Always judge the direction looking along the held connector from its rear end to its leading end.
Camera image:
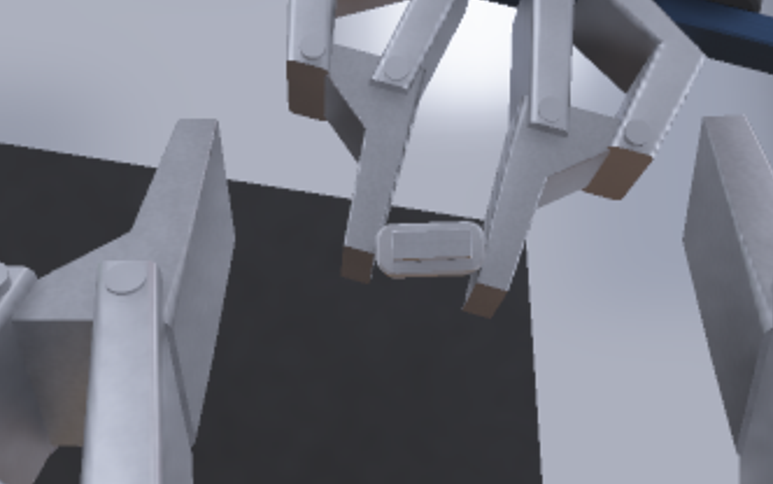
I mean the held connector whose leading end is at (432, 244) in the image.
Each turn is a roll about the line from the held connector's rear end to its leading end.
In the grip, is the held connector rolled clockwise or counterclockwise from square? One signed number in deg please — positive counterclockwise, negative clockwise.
-18
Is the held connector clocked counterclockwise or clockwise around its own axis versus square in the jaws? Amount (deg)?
Clockwise, 18 deg
